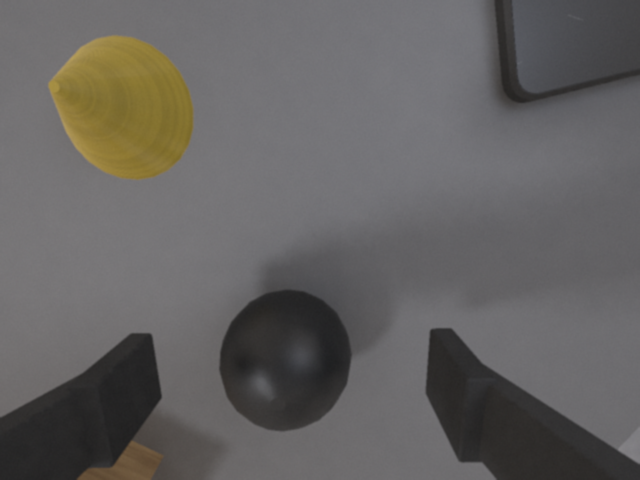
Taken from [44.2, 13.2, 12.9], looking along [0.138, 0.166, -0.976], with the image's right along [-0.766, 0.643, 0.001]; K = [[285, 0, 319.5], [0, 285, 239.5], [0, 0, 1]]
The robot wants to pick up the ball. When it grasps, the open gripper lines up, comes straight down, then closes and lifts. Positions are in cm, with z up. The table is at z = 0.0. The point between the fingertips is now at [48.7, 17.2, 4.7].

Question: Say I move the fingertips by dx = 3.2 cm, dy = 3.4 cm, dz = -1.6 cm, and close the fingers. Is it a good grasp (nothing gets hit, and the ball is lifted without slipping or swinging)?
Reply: No
